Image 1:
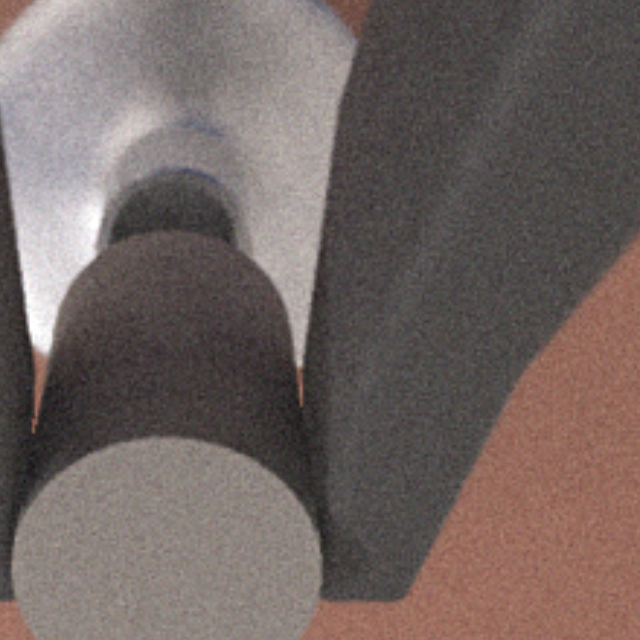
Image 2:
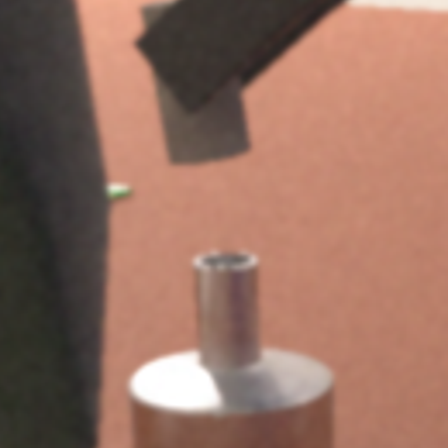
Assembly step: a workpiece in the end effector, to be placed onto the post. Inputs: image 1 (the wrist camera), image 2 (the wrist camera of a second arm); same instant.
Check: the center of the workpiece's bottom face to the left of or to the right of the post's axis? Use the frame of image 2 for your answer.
left
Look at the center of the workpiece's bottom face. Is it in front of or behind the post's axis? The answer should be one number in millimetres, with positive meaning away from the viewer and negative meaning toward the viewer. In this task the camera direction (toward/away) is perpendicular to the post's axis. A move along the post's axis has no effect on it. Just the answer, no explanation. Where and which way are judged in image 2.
0
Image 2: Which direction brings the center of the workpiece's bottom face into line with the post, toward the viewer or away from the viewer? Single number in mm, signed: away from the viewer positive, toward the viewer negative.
0
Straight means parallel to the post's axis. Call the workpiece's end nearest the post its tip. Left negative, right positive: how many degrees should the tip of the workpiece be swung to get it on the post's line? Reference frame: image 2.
-7°
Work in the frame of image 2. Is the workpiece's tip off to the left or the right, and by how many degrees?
The right, 7°
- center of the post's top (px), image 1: [173, 249]
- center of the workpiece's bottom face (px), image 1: [172, 345]
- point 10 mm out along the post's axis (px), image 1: [170, 281]
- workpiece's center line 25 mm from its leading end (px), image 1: [167, 546]
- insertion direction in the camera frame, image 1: [0.02, -0.45, 0.89]
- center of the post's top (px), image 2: [225, 260]
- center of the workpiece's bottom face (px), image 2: [210, 156]
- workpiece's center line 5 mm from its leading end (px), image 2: [205, 129]
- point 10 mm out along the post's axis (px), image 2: [223, 206]
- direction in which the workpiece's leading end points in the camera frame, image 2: [0.16, 0.93, 0.34]
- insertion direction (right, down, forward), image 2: [0.03, 0.92, 0.38]
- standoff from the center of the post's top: 19 mm
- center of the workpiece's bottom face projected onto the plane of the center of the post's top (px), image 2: [215, 259]
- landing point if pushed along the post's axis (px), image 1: [177, 274]
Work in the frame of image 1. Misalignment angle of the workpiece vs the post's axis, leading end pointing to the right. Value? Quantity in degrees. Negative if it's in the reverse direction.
-1
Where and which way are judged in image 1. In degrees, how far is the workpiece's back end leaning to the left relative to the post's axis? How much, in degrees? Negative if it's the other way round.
-1
